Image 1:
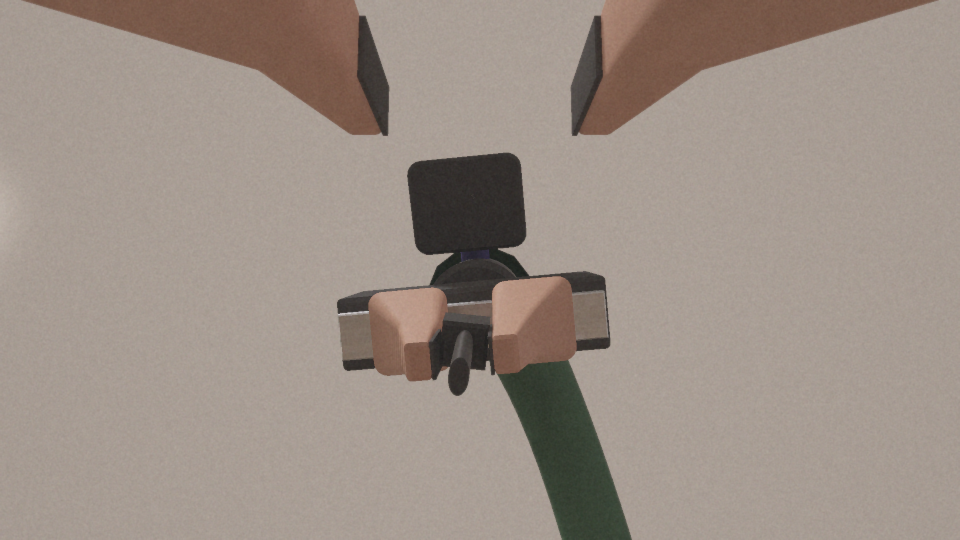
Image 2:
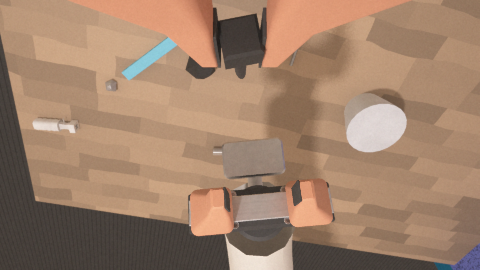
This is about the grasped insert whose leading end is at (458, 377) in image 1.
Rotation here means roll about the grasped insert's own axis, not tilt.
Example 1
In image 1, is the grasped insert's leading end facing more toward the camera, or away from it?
toward
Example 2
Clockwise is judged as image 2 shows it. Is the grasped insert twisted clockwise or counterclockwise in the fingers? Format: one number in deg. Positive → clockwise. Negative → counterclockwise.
-11
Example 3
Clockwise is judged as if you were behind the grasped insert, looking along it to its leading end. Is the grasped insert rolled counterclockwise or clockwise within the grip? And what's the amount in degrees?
counterclockwise, 11°
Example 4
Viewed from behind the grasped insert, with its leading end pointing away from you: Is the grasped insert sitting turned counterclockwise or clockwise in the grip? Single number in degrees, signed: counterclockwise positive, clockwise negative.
11
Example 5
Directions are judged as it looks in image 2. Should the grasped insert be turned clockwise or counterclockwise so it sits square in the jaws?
clockwise
